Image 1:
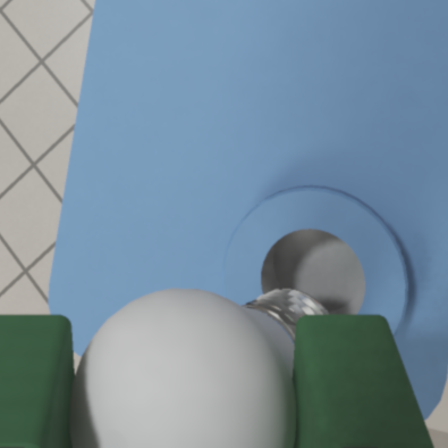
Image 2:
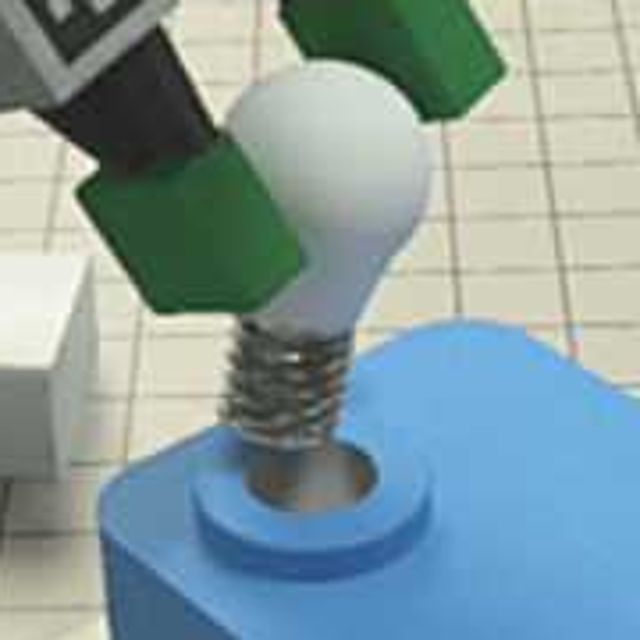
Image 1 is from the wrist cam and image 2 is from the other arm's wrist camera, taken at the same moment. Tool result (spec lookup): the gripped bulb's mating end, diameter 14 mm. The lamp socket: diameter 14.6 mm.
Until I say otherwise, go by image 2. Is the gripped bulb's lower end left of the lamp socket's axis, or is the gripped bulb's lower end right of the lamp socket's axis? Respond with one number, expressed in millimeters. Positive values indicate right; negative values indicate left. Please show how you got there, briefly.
Leading end at (275, 424), lamp socket at (311, 474)
Gap along the axis ≈ 2.1 mm
Pushed straight in, it lands at (275, 440)
Its miss has a component of 33.8 px left
Scale that way ≈ 9.13 px/mm
Offset = 33.8 / 9.13 = 3.7 mm
Answer: -3.7
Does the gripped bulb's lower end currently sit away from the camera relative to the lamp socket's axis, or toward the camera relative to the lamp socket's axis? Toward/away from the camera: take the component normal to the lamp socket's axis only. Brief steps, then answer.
Image 2: leading end at (275, 424), lamp socket at (311, 474)
Image 1: leading end at (294, 338), lamp socket at (312, 281)
Let g be the gap along the axis, d the offset away from image 2's camera, and s the offset to the right in image 2
s ≈ -3.7 mm
In image 2 it looks 5.7 mm out along the axis: 0.81 g + 0.59 d = 5.7
In image 1 it looks 8.0 mm out along the axis: 0.21 g + 0.9 d - 0.38 s = 8.0
Solving: g = 2.0 mm, d = 6.8 mm
Answer: away
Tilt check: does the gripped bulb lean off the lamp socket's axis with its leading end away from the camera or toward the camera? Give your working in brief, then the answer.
If it were straight, the gripped bulb would be seen about 55° from end-on
It's seen about 68° from end-on
Its rear end leans 68 - 55 = 13° away from the camera, so its leading end points toward the camera
Answer: toward
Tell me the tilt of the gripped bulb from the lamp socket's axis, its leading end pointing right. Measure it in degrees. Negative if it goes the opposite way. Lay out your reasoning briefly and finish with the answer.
Leading end at (275, 424)
30 mm back along its center line: (321, 165)
If it were straight, that would be at (264, 188)
The difference has a component of 58.2 px right
At about 9.55 px/mm, that's 58.2 / 9.55 = 6.1 mm
Its rear end leans asin(6.1 / 30) = 12° that way, so its leading end points left
Answer: -12
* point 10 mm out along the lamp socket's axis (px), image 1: (305, 297)
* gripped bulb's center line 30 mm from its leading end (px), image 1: (178, 409)
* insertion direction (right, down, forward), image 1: [0.25, 0.11, 0.96]
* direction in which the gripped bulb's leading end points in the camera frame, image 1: [0.53, 0.09, 0.84]
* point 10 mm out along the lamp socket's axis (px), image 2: (308, 399)
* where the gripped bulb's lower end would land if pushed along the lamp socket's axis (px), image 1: (296, 334)
